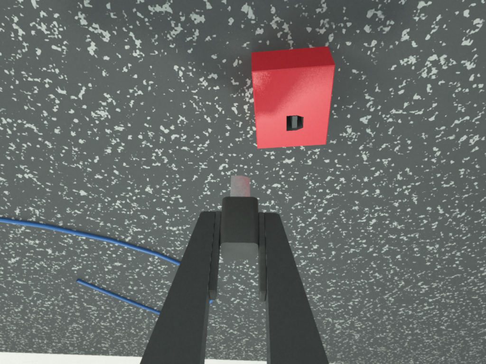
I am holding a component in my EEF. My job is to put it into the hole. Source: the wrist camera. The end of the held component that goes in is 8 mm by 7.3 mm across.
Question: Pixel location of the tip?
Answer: (240, 182)
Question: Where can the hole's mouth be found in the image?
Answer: (294, 123)
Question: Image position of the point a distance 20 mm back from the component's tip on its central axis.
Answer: (239, 223)
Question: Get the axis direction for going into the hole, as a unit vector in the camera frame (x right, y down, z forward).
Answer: [0.01, -0.72, 0.70]
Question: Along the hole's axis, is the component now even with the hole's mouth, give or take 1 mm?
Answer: No
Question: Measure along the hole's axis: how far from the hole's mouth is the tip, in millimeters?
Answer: 30.2 mm
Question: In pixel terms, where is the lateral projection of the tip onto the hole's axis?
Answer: (302, 169)
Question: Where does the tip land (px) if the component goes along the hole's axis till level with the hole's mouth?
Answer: (241, 135)
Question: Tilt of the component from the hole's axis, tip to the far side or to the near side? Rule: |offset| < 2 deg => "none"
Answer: none
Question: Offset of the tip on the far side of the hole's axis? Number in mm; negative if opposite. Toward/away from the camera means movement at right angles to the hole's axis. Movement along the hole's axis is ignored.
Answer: 4.4
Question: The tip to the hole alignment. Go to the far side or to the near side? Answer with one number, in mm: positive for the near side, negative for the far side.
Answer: 4.4
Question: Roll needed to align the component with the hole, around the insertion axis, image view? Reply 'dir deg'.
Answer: ccw 6
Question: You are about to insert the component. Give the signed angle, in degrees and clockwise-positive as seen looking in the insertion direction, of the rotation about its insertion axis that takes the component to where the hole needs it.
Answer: -6°
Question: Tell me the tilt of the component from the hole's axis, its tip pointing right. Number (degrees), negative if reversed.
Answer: 0
